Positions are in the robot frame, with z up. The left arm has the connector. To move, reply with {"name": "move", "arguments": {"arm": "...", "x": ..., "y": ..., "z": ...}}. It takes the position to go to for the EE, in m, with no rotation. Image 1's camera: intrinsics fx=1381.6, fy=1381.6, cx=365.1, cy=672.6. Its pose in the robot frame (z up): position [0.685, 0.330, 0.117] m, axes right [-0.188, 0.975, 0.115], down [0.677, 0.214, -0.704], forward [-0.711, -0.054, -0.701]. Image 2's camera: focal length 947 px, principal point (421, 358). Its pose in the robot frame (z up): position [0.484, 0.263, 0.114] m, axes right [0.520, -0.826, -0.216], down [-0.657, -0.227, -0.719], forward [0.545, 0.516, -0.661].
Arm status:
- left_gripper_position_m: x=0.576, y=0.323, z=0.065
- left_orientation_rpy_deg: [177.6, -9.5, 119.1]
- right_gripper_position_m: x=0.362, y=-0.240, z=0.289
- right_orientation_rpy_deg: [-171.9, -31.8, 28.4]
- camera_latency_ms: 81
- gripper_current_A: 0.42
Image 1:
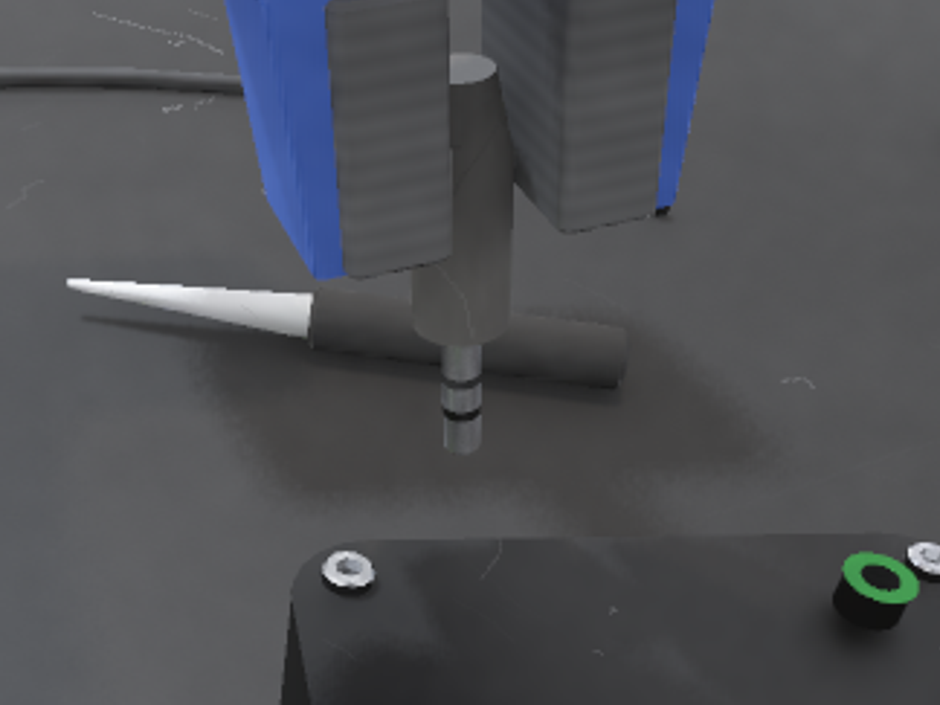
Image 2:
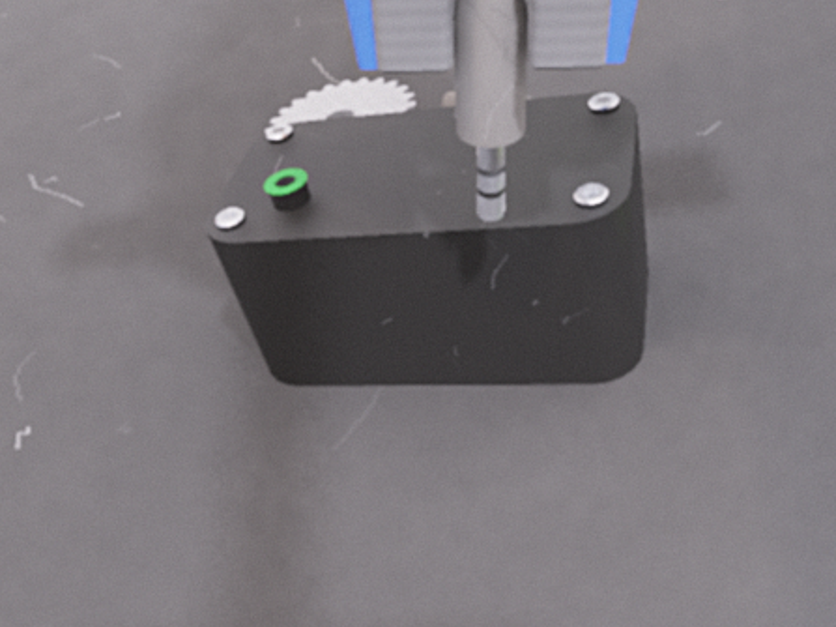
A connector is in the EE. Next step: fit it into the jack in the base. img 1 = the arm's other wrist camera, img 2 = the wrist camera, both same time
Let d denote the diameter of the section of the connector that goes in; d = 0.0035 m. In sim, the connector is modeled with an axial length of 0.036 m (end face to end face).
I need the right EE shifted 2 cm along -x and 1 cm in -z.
{"name": "move", "arguments": {"arm": "right", "x": 0.342, "y": -0.240, "z": 0.279}}
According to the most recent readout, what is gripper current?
0.42 A
